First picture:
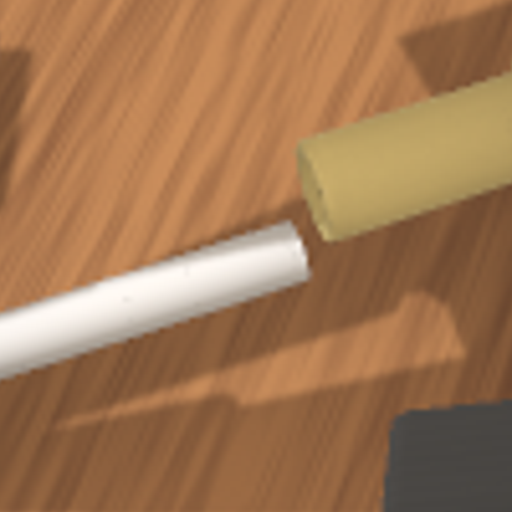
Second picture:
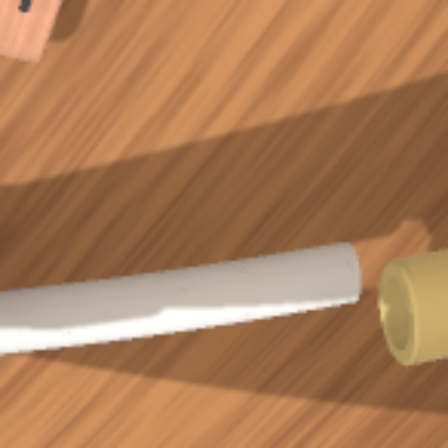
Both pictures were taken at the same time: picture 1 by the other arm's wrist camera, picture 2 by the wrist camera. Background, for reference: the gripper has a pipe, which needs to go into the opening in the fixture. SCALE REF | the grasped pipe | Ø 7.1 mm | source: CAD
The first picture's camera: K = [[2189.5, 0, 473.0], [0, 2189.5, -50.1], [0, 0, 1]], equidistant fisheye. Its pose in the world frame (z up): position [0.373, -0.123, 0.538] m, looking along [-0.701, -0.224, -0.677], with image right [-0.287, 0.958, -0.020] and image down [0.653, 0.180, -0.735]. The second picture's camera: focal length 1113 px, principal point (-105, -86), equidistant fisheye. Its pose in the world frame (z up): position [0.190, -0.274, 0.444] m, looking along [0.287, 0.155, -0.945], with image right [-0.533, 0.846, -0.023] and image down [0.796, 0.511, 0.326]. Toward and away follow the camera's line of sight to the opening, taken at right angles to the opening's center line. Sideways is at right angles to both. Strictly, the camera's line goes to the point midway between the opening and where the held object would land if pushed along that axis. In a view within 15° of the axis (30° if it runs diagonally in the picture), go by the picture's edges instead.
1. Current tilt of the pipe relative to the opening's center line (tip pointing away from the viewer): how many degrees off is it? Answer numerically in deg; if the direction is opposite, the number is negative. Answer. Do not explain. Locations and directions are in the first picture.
0
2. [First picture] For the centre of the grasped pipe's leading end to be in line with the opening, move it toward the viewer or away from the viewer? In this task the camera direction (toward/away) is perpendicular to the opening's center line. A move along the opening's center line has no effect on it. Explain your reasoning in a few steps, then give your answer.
The first picture: tip at (298, 250), opening at (312, 192)
The second picture: tip at (351, 271), opening at (396, 313)
Let g be the gap along the axis, d the offset away from the first picture's camera, and s the offset downward in the first picture
s ≈ 5.7 mm
In the first picture it looks 3.6 mm out along the axis: 0.98 g + 0.17 d = 3.6
In the second picture it looks -5.9 mm across the axis (down is positive): -0.99 d + 0.13 s = -5.9
Solving: g = 2.5 mm, d = 6.7 mm
=> Toward
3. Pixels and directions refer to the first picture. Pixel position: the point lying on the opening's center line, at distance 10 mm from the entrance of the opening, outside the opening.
(228, 219)
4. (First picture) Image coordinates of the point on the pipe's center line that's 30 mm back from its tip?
(48, 331)
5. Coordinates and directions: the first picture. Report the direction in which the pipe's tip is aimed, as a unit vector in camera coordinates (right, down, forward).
[0.92, -0.28, 0.28]
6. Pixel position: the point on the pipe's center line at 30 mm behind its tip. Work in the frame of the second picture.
(96, 311)
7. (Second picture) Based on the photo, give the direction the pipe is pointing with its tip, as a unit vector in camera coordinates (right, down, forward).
[0.99, -0.12, -0.06]
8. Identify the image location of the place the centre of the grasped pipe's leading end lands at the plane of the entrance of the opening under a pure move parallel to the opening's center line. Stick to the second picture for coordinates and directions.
(370, 267)
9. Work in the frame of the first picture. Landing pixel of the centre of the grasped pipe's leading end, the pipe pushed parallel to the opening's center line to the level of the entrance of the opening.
(318, 243)
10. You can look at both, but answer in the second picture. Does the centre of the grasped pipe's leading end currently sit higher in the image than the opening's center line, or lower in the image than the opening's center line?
Higher
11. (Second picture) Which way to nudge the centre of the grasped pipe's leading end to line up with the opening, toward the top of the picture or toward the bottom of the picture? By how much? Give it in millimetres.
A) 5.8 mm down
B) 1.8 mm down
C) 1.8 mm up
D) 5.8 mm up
A
